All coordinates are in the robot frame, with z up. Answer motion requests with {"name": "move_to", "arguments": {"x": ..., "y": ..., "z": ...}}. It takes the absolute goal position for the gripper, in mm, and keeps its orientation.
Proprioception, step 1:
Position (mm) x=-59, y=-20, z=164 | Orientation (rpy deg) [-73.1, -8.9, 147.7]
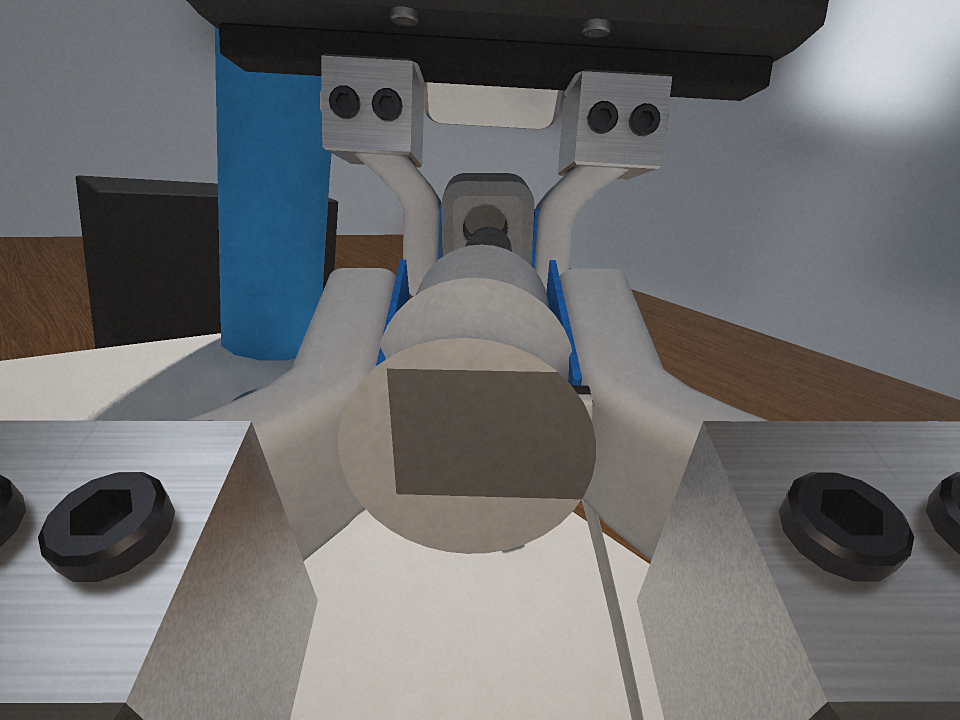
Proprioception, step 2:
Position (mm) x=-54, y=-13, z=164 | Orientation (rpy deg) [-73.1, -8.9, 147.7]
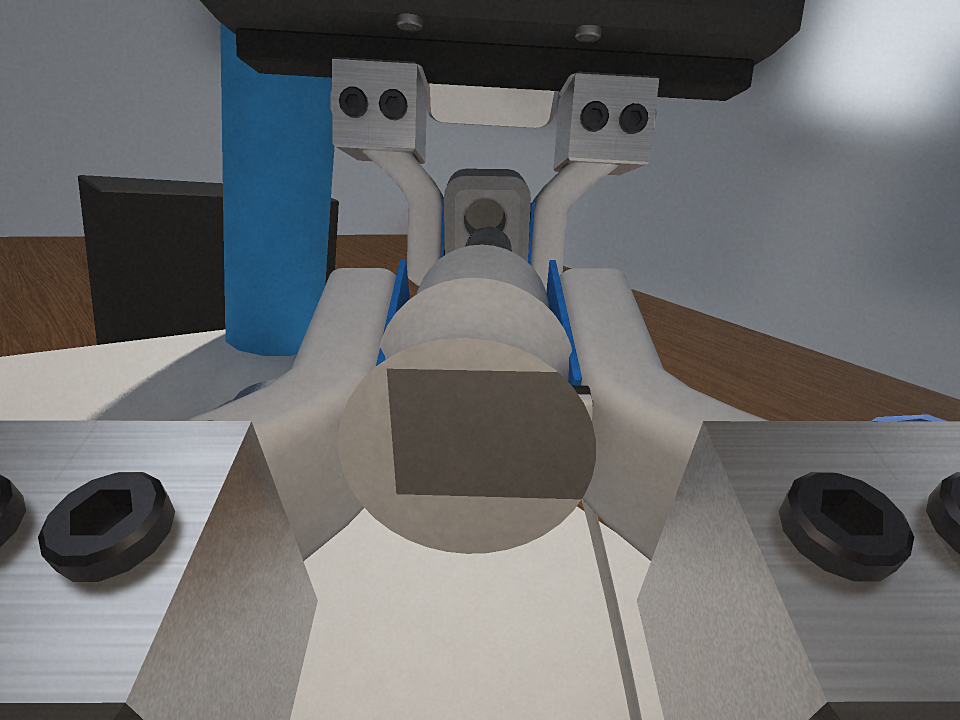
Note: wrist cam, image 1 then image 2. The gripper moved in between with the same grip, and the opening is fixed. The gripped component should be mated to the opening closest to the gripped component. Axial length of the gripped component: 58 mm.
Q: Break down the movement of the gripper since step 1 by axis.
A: x=5, y=7, z=0
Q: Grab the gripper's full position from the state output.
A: x=-54, y=-13, z=164
